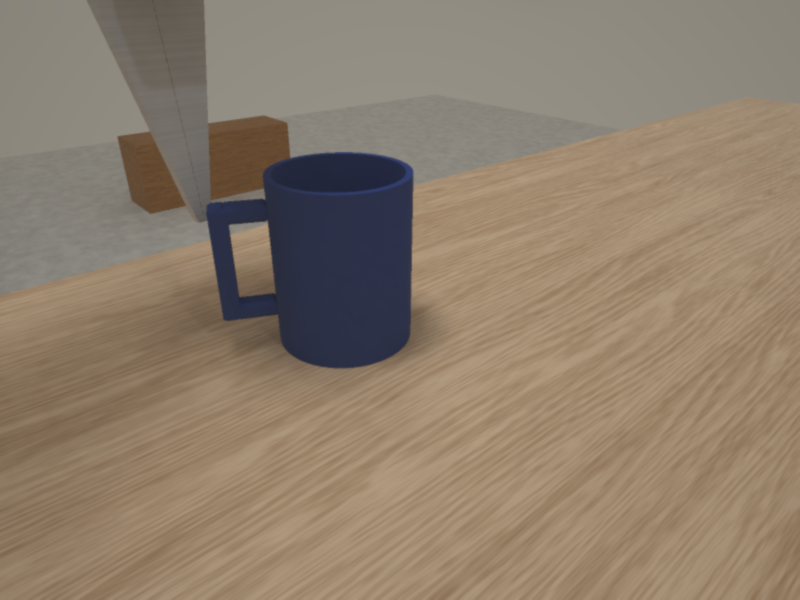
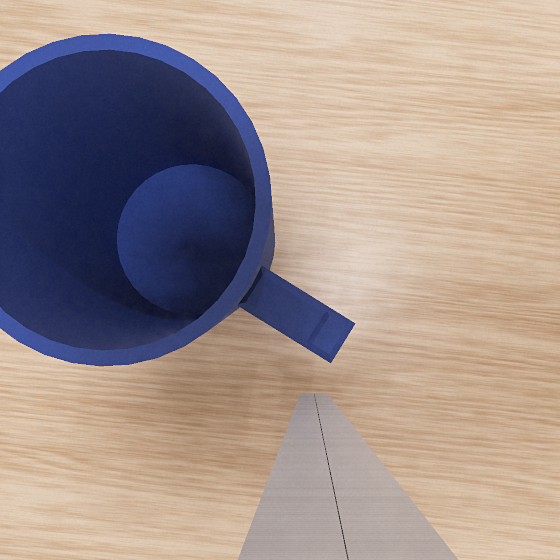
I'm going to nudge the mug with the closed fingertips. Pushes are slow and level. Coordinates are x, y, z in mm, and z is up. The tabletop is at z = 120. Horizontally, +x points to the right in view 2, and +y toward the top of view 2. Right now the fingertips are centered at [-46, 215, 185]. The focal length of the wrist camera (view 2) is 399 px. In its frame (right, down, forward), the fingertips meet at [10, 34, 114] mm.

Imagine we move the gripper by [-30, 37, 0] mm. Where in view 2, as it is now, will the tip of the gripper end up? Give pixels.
[206, 270]

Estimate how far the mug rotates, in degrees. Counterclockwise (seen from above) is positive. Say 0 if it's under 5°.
0

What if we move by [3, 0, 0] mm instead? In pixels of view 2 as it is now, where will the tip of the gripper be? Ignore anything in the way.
[325, 399]

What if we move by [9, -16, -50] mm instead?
[324, 400]

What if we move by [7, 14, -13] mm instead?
[330, 341]
